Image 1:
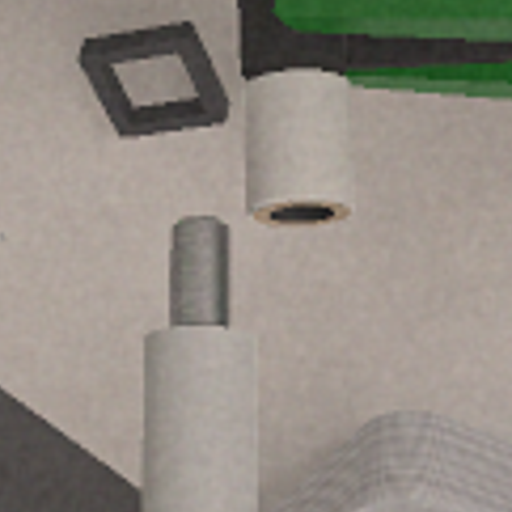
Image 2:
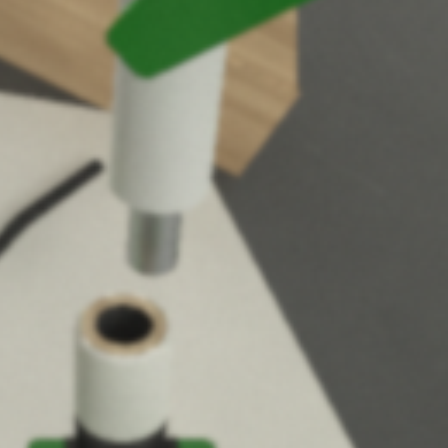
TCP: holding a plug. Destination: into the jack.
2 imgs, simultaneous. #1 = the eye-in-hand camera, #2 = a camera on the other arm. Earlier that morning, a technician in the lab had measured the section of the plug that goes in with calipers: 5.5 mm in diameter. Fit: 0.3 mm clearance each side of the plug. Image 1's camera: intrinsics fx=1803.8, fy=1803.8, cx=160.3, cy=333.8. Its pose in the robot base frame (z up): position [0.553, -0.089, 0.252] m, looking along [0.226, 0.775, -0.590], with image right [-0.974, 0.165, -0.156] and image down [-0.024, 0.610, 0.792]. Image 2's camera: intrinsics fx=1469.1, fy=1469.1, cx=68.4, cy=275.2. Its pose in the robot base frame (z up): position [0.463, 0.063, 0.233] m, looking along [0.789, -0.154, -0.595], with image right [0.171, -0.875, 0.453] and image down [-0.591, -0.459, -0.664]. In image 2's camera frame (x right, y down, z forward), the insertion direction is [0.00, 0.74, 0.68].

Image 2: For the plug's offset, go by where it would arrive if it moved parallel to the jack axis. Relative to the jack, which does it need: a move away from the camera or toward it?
toward
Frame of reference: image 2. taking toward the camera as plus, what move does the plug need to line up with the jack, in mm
+8.8 mm
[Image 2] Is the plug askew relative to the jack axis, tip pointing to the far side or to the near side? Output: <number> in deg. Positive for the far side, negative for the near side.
-2
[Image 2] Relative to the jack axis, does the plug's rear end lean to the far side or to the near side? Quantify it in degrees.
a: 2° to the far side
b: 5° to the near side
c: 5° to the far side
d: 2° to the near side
a
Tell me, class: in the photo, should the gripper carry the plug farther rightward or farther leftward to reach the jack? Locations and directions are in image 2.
It should carry it farther leftward.
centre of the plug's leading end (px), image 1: [200, 220]
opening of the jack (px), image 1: [301, 214]
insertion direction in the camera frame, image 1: [-0.03, -0.98, 0.21]
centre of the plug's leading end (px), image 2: [151, 265]
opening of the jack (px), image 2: [124, 324]
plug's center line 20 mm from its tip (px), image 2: [165, 107]
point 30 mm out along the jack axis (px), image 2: [132, 78]
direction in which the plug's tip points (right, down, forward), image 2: [-0.03, 0.75, 0.66]
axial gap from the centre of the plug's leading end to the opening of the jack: 0.2 mm
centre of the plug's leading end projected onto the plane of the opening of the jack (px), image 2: [151, 266]
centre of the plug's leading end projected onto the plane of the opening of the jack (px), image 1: [200, 218]
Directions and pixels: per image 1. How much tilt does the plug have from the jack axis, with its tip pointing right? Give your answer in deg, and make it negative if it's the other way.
2
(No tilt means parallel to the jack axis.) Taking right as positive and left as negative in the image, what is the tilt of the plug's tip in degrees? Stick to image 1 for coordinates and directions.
2°
